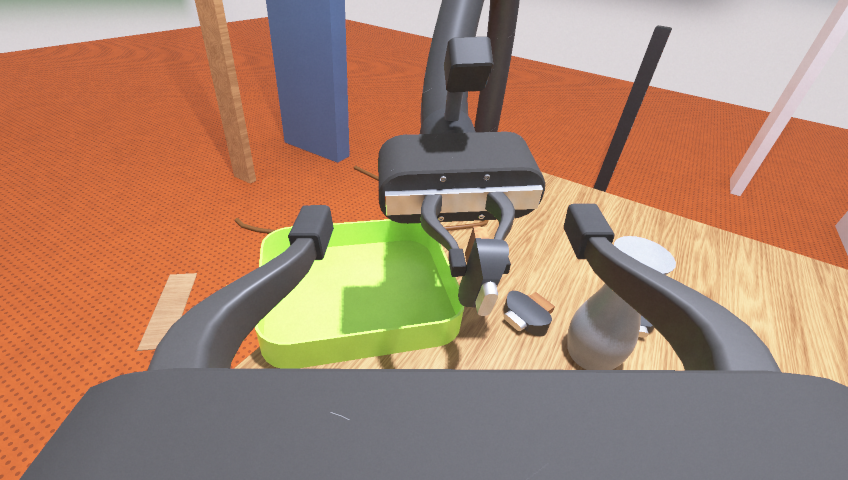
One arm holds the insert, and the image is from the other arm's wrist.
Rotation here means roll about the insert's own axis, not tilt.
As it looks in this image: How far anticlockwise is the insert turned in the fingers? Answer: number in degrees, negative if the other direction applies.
-7

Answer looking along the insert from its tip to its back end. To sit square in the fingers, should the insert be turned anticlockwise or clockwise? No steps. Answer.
Anticlockwise

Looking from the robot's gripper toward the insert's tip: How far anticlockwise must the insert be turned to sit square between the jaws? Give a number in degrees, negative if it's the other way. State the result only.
-7

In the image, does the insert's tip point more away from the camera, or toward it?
Toward

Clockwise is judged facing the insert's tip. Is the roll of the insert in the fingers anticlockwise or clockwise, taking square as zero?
Clockwise
